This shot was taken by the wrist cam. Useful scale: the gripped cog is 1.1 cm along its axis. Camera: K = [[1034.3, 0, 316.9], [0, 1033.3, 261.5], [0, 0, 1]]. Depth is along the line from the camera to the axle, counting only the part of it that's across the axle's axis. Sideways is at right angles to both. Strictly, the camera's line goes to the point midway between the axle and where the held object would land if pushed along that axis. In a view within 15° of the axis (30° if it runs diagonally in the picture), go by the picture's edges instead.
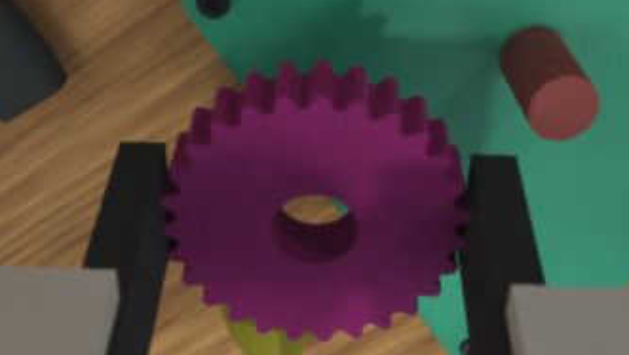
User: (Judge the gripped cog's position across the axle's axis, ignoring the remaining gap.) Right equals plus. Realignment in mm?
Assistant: 42.5 mm
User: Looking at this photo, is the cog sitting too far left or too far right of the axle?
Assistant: It's sitting too far left.
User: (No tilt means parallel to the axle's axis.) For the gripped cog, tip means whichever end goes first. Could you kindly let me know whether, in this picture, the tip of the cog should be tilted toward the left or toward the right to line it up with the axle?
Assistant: The tip should be tilted toward the left.
